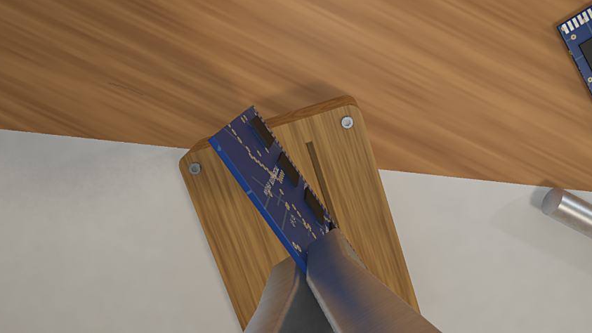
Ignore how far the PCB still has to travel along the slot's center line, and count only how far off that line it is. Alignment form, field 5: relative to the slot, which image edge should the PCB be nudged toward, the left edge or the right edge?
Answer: Right edge
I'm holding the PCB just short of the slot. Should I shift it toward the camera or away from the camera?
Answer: I should shift it away from the camera.
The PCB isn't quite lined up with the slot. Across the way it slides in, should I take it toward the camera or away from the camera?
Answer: away
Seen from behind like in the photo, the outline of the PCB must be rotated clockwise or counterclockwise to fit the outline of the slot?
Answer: clockwise
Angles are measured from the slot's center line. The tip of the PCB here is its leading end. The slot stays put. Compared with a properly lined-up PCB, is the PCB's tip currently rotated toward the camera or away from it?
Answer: The tip is rotated 3° away from the camera.
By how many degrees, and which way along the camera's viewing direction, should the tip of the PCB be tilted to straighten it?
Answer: 3° toward the camera
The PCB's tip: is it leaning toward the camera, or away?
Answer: away
